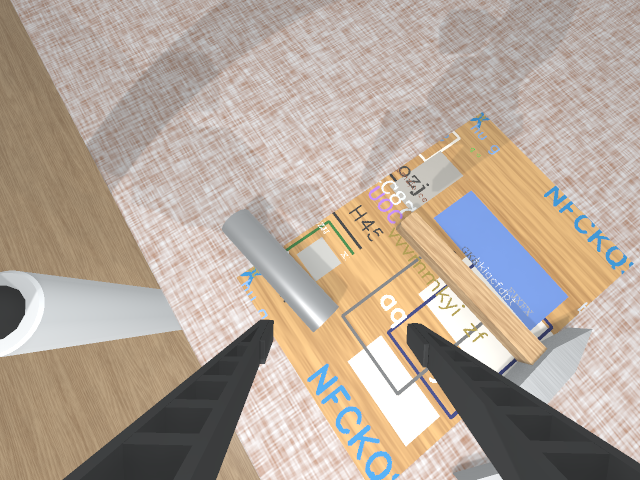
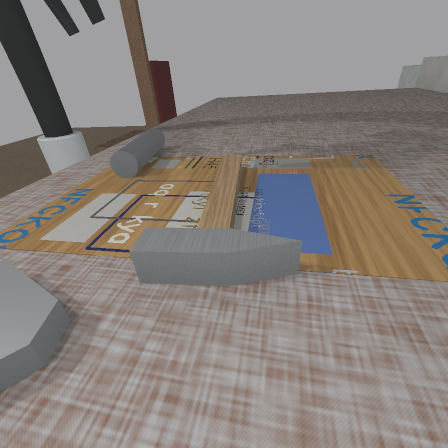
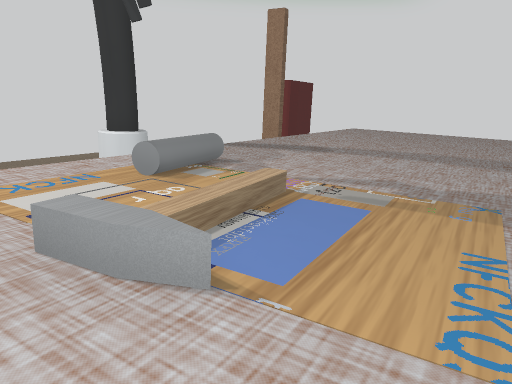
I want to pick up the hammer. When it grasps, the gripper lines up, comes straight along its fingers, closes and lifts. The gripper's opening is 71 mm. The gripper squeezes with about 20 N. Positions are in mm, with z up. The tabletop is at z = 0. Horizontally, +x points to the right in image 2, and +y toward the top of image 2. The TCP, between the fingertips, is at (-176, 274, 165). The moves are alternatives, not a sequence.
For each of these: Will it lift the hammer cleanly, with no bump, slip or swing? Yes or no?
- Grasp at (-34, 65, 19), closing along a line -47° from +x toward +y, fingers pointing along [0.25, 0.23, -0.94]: No
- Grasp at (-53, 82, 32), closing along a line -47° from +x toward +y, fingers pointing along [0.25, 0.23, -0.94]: No
